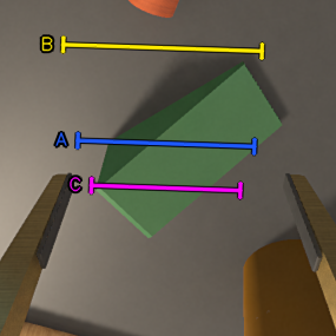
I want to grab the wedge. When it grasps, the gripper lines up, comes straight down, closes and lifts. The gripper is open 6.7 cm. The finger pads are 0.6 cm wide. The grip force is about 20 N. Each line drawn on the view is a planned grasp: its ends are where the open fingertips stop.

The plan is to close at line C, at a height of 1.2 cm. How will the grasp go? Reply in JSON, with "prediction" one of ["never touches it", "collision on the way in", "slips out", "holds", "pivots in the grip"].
{"prediction": "slips out"}
